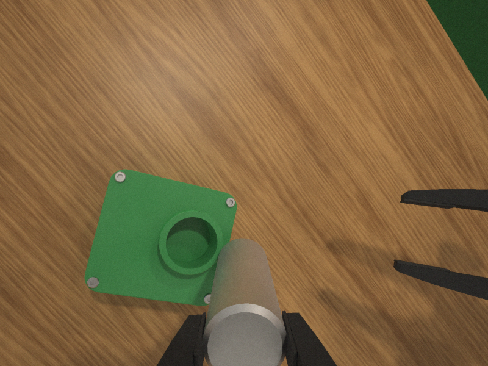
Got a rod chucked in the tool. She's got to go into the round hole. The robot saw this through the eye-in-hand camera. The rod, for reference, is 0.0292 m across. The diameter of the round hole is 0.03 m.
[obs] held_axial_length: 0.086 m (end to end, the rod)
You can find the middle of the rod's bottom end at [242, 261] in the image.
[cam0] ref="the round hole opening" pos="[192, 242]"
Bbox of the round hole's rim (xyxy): [166, 217, 217, 268]
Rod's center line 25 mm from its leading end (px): [242, 277]
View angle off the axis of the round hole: 11°
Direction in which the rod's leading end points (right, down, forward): [-0.02, -0.11, 0.99]
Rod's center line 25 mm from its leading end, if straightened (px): [255, 270]
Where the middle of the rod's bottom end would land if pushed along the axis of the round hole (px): [240, 259]

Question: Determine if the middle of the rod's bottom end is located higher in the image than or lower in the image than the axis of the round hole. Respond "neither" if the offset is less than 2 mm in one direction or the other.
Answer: Lower

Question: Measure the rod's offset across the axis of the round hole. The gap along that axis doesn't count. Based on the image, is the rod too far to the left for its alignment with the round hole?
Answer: No

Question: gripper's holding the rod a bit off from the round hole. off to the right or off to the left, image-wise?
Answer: to the right

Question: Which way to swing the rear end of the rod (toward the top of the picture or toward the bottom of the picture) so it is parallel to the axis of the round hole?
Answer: Up

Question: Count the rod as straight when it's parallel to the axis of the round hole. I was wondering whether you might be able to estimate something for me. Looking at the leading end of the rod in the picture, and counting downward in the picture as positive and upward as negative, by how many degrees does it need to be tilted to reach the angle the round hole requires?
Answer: +8°

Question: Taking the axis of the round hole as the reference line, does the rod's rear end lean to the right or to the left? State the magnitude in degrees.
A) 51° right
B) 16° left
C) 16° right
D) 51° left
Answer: B

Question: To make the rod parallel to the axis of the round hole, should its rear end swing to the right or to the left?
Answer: Right
